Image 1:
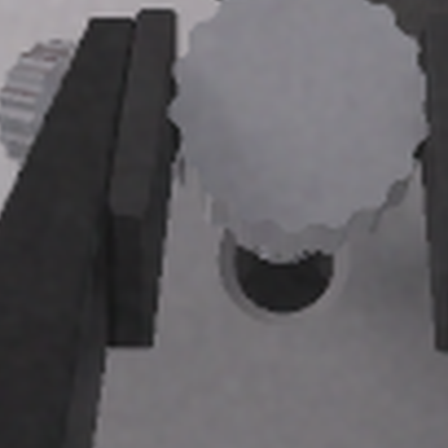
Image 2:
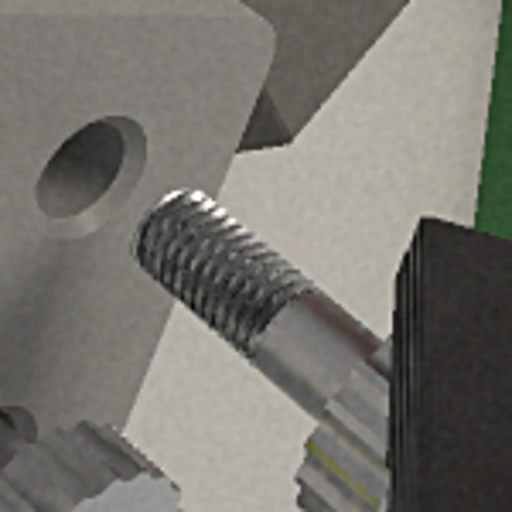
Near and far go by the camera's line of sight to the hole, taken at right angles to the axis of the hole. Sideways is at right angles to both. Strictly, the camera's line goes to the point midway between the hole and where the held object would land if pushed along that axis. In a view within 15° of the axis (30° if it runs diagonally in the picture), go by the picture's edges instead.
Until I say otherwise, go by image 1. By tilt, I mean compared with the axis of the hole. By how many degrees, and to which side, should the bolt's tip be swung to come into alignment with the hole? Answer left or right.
2 degrees, right
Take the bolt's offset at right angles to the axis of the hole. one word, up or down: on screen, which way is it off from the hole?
up
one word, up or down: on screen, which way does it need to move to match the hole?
down
